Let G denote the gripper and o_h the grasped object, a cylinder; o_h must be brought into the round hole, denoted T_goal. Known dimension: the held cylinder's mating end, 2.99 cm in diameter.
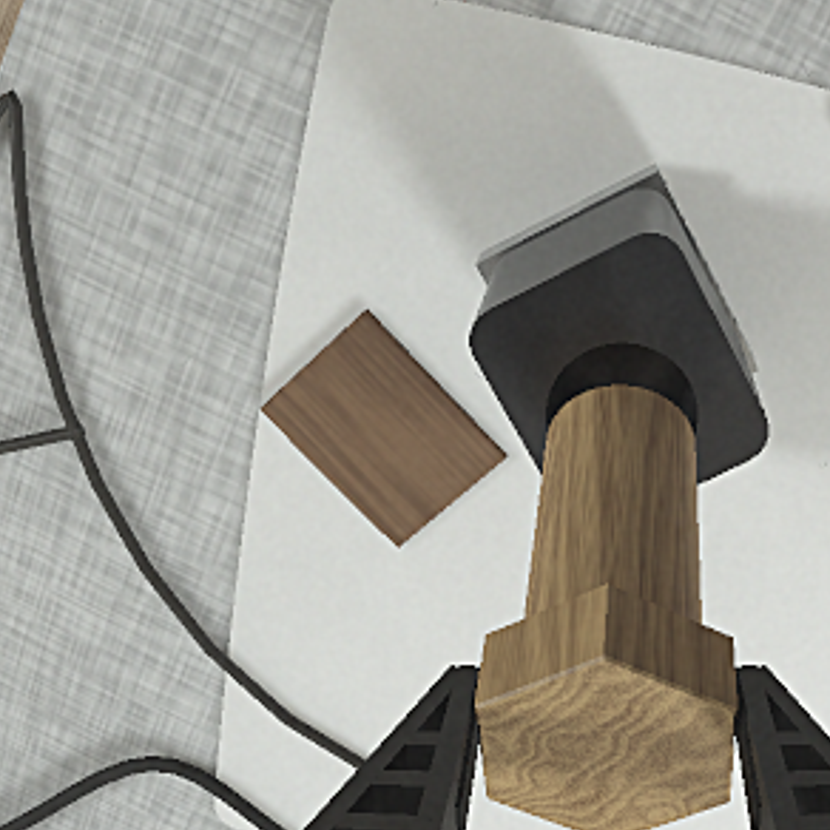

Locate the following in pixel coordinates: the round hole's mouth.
[621, 415]

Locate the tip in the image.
[621, 442]

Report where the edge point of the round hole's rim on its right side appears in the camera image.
[697, 413]

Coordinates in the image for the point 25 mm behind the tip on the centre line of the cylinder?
[617, 520]

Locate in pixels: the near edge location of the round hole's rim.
[620, 342]

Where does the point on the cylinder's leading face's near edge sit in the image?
[619, 388]

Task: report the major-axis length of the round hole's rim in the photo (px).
152

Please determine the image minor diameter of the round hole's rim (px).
142

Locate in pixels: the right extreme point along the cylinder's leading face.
[685, 442]

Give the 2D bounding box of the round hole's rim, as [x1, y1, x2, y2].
[546, 343, 697, 485]

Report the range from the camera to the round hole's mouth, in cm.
25.8 cm

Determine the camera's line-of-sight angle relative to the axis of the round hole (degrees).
20

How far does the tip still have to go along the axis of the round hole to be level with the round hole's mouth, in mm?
9.3 mm

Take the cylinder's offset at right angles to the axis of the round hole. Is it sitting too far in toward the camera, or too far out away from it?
Too far out away from it

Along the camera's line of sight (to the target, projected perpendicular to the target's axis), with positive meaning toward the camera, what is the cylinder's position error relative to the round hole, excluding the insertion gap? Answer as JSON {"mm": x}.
{"mm": -2.3}

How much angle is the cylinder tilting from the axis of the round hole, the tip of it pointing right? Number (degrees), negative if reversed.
+2

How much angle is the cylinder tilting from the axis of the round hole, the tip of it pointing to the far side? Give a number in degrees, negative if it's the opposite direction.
-14
